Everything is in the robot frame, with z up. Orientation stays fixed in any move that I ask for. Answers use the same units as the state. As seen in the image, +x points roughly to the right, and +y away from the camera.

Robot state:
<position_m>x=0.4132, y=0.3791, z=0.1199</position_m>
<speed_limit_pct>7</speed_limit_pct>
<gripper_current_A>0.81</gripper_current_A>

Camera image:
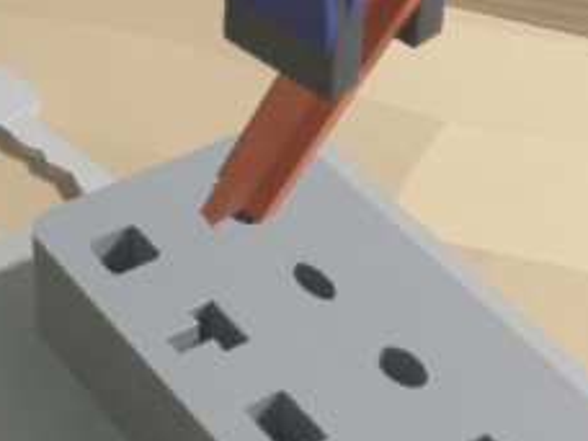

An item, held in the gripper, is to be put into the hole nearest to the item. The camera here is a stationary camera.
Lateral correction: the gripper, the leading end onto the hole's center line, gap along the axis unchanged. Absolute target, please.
x=0.4093, y=0.3832, z=0.1199

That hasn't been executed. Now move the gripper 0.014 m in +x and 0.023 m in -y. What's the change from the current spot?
x=0.0140, y=-0.0230, z=0.0000
